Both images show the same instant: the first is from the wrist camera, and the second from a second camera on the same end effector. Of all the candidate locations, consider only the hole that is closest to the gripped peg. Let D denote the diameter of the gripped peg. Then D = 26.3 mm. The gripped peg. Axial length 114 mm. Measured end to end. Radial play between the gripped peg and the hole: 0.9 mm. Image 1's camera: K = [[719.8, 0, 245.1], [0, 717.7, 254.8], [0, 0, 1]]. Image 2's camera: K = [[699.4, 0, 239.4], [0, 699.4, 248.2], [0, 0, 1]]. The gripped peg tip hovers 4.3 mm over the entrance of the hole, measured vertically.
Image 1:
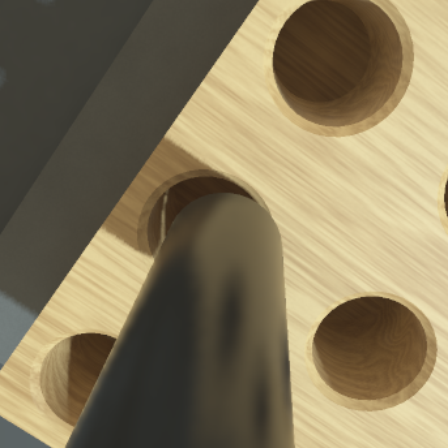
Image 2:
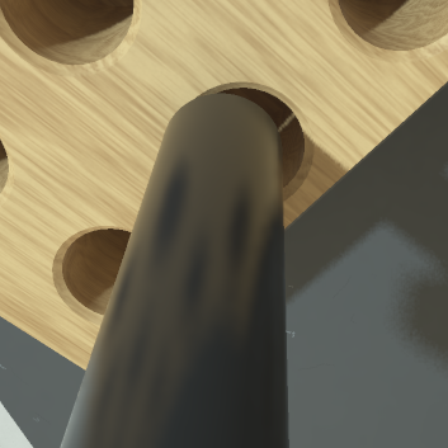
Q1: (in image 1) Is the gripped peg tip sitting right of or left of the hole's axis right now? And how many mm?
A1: 4.7 mm right
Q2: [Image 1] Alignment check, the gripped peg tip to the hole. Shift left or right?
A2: left
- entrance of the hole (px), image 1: [206, 237]
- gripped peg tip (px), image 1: [224, 249]
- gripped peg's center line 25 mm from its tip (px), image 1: [216, 288]
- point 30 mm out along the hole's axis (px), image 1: [193, 282]
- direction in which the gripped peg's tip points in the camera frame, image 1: [0.03, -0.31, 0.95]
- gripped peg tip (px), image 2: [222, 150]
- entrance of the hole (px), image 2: [242, 150]
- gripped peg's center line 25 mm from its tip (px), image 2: [214, 206]
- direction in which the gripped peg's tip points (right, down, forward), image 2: [0.04, -0.54, 0.84]
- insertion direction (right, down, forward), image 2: [0.04, -0.54, 0.84]
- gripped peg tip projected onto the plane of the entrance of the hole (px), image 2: [223, 142]
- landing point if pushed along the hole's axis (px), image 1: [225, 243]
